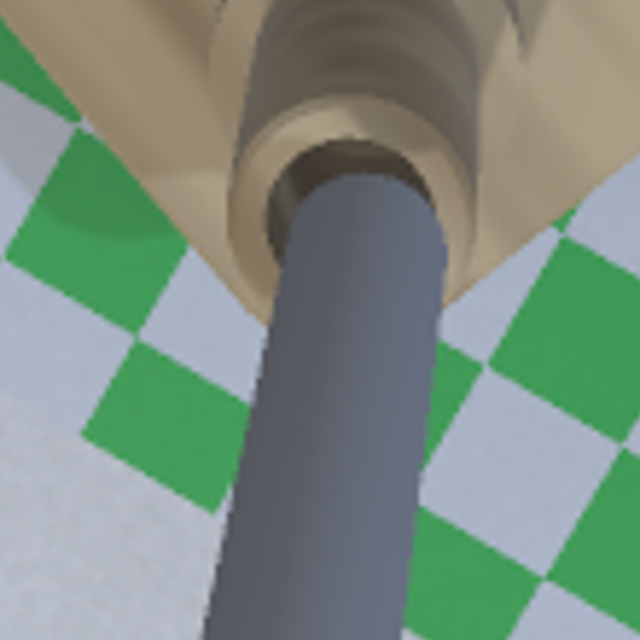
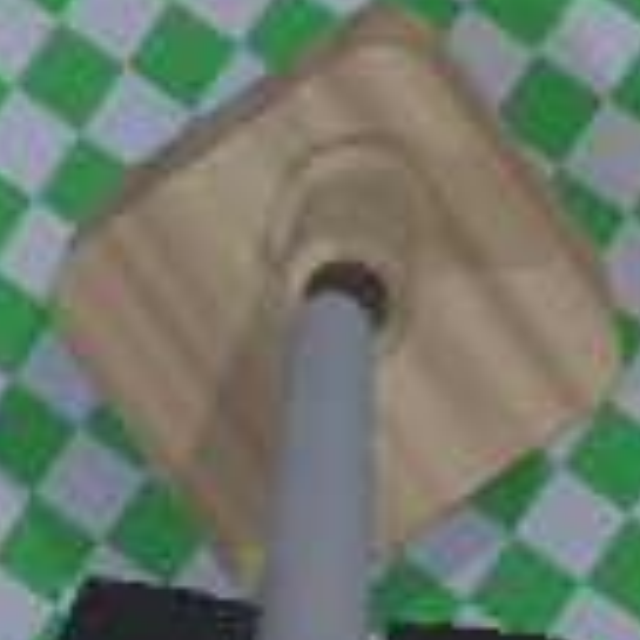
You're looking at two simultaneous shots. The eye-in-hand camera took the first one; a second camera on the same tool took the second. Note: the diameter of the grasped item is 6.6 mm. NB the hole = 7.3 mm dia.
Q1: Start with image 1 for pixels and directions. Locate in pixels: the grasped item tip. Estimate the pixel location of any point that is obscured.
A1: (368, 246)
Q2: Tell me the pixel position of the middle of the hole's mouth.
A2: (350, 222)
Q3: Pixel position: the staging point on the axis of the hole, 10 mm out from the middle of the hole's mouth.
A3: (341, 316)
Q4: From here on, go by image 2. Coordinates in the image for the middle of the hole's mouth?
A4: (345, 304)
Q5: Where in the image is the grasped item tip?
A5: (331, 332)
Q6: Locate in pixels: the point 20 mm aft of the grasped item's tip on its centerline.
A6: (324, 434)
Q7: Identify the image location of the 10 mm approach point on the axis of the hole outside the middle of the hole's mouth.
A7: (338, 351)
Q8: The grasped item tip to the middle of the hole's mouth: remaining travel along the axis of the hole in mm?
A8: 4.4 mm
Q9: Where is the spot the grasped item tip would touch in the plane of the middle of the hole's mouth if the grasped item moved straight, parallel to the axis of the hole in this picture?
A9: (334, 311)
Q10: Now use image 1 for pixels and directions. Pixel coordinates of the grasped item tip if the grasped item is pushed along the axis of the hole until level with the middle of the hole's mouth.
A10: (371, 206)
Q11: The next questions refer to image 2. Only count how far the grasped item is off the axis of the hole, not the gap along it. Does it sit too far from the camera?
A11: Yes.
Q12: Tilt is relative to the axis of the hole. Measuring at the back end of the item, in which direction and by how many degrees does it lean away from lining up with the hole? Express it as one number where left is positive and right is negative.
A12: -2°
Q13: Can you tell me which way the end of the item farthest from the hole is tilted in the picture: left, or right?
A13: Right
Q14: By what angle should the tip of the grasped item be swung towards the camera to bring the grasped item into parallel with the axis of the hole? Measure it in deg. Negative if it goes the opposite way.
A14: +1
